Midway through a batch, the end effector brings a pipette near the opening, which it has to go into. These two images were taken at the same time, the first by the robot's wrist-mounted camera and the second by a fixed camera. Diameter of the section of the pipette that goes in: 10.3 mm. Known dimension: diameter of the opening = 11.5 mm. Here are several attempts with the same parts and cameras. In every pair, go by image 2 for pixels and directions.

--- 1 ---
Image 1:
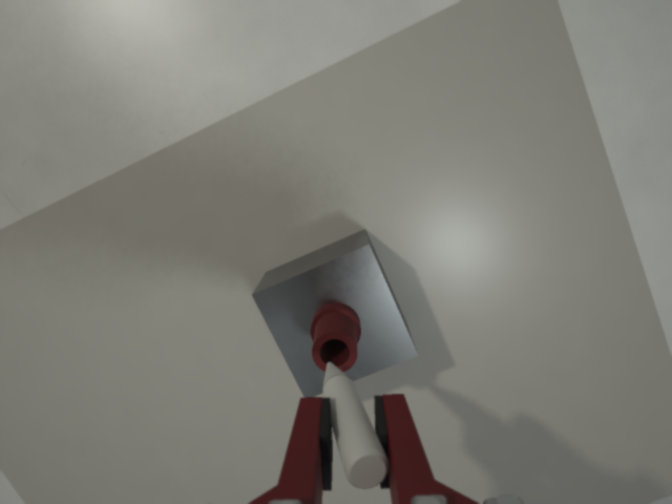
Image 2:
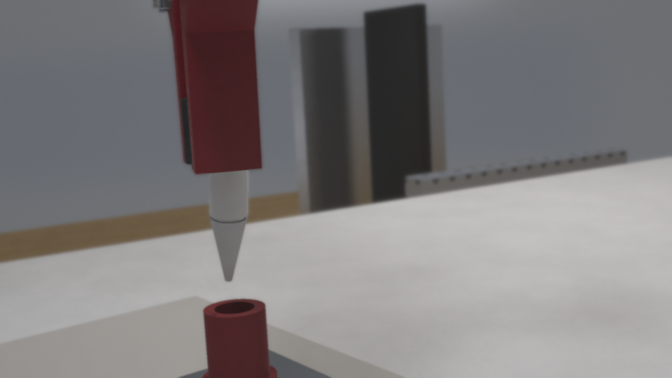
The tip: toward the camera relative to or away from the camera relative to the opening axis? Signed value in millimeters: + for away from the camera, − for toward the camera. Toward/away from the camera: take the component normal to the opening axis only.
+1.6
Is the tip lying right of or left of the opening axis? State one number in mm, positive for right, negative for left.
-1.1
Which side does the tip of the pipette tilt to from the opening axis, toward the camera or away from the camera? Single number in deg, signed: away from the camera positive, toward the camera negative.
+10
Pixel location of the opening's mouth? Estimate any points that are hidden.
(234, 307)
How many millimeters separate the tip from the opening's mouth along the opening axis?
7.7 mm

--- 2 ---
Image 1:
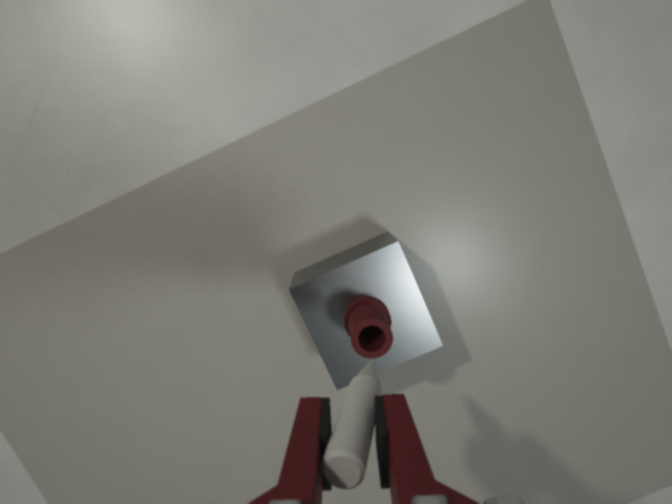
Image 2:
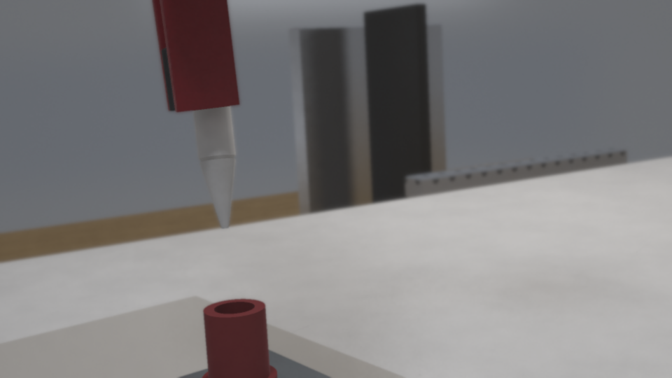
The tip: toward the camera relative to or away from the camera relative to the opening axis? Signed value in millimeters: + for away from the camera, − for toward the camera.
+1.7
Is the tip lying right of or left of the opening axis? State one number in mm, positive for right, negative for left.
-0.9
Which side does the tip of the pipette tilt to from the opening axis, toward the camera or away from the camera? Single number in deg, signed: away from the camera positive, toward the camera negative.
-12
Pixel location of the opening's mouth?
(234, 307)
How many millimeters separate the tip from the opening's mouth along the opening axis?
22.5 mm

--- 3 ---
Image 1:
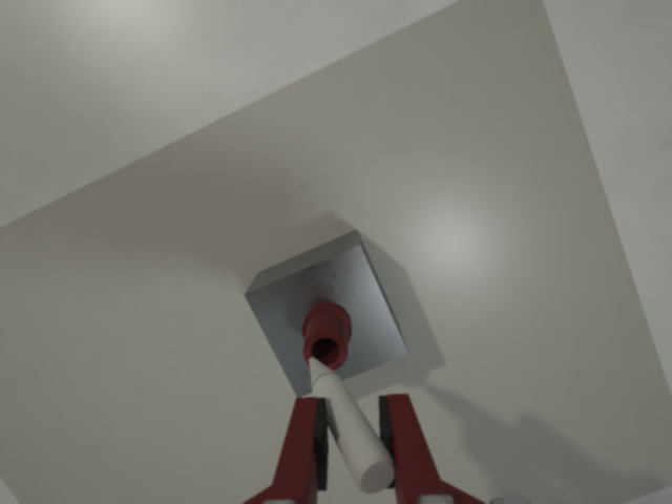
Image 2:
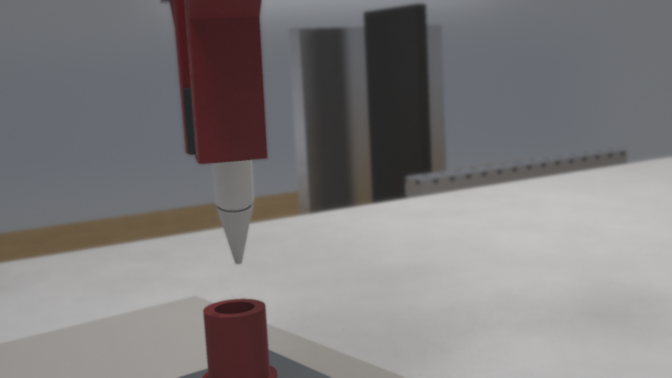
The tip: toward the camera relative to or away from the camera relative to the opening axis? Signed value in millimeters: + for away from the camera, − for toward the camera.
+4.6
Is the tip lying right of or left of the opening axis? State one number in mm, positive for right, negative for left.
+2.1
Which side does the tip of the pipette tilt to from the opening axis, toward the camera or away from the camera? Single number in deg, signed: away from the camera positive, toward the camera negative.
+19
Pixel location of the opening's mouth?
(234, 307)
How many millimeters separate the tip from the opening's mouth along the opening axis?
11.8 mm

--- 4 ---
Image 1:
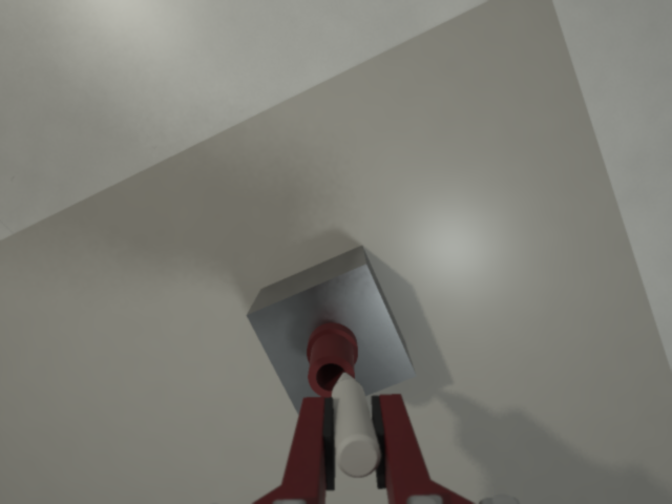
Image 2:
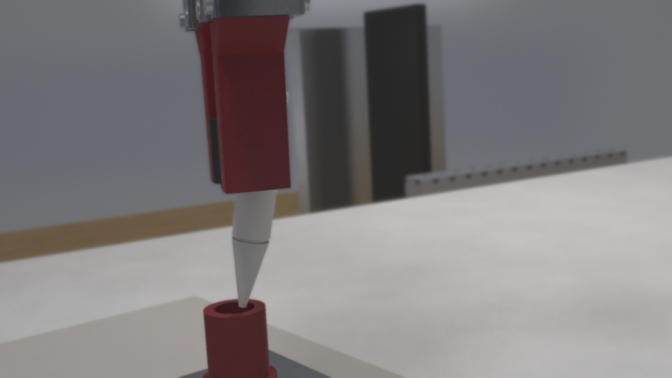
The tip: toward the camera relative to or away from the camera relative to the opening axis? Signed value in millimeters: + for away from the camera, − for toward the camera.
-4.8
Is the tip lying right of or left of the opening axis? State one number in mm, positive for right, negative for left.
+2.2
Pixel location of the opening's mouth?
(234, 307)
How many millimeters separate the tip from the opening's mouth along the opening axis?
1.6 mm

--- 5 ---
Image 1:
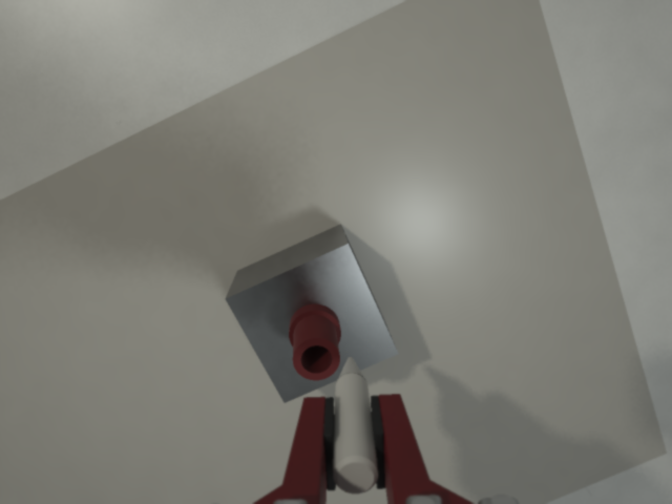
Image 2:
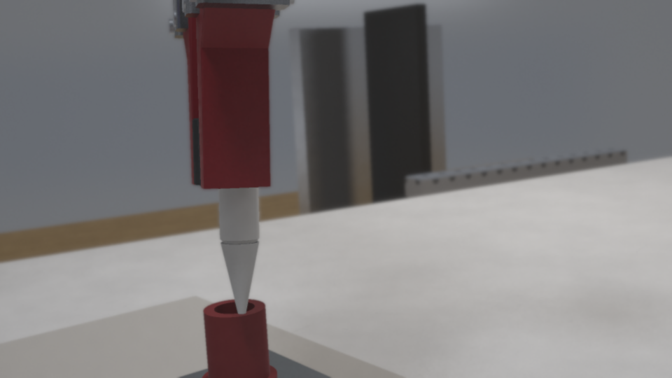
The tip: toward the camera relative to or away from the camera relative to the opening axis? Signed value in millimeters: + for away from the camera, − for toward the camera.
-12.2
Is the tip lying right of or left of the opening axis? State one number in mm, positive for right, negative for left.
+1.9
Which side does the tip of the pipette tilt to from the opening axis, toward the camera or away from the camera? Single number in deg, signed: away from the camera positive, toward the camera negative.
-5
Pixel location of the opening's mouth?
(234, 307)
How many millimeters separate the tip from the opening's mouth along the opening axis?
1.9 mm

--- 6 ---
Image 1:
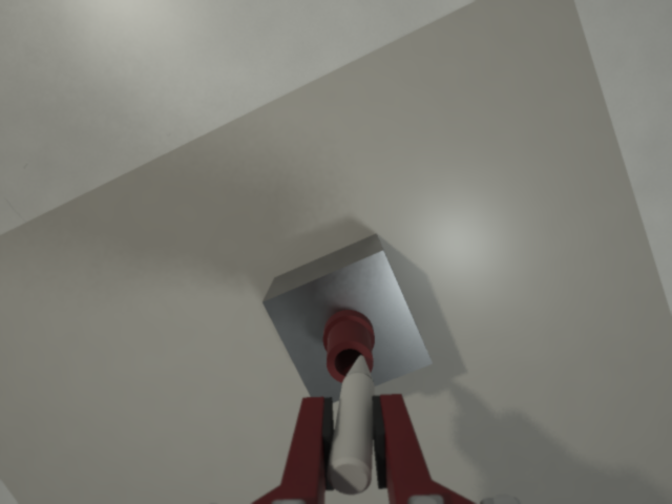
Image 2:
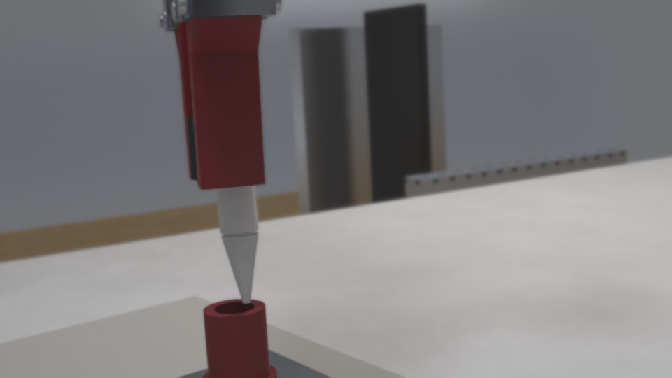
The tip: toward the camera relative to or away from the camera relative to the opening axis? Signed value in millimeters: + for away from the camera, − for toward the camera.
-3.8
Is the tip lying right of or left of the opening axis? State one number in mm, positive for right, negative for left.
+3.5
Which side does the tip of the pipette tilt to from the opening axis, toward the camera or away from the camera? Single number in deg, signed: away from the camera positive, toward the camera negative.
-5
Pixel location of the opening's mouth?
(234, 307)
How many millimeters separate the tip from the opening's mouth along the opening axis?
2.2 mm
